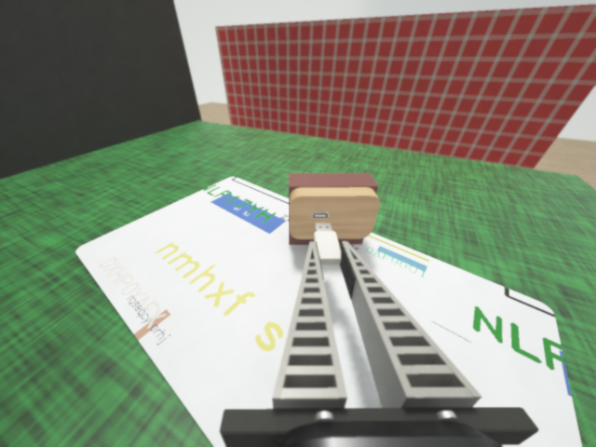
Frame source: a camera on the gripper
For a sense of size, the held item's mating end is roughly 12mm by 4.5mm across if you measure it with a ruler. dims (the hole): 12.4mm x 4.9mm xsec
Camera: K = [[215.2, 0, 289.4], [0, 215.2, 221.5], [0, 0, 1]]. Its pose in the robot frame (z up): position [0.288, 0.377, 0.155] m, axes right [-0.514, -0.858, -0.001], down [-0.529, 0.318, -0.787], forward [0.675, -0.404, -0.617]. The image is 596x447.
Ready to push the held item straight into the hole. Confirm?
Yes. It's lined up and straight, so slide it straight in.
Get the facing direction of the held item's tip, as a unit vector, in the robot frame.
[0.86, -0.50, 0.00]
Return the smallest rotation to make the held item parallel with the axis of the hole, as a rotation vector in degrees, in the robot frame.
[0, 0, 0]
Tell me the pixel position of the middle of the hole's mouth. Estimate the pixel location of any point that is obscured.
[320, 215]
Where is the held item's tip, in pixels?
[322, 224]
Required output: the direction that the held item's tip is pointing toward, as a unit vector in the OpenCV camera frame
[-0.01, -0.61, 0.79]
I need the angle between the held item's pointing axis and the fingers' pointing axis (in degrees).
8 degrees
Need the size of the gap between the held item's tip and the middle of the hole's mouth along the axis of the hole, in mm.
13.1 mm
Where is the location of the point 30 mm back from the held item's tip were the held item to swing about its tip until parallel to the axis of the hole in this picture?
[328, 252]
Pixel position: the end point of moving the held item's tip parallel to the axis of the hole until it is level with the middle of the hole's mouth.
[320, 215]
